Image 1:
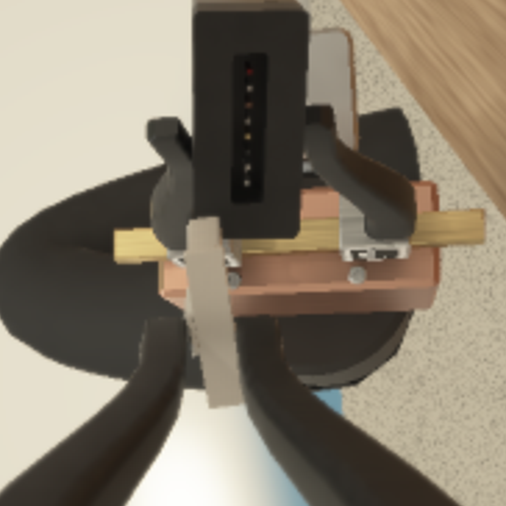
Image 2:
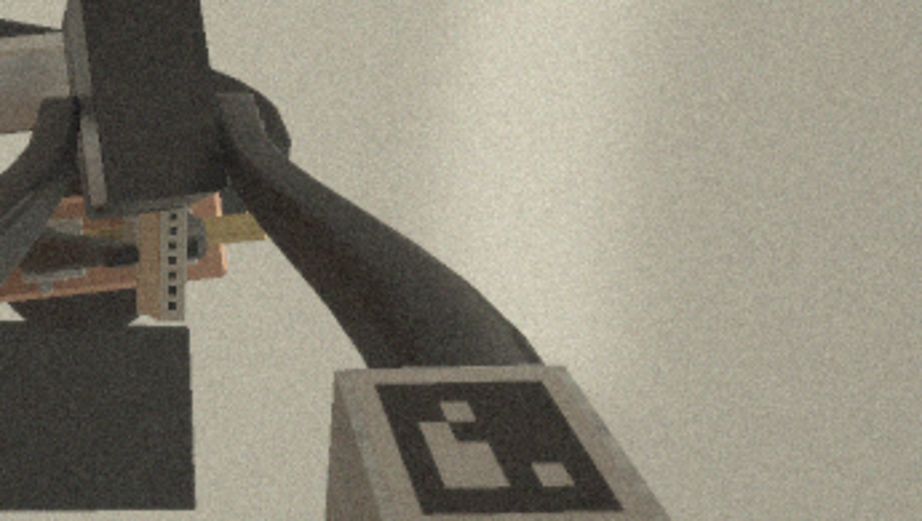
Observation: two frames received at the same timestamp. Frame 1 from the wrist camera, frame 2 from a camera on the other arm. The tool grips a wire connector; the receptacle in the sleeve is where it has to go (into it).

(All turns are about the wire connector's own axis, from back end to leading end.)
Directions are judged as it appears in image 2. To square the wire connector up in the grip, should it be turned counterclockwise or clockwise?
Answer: Counterclockwise
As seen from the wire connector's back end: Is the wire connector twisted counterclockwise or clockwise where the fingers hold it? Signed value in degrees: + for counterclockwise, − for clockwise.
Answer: 7
